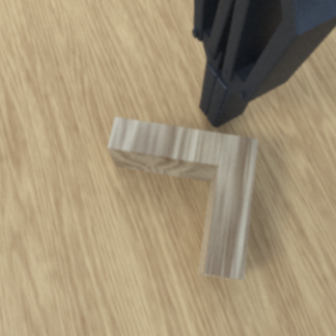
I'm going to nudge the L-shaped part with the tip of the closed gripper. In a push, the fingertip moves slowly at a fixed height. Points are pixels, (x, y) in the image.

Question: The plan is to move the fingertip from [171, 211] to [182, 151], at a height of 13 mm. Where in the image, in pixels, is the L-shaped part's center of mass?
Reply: [199, 182]

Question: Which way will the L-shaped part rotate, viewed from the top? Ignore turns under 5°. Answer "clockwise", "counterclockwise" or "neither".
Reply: clockwise
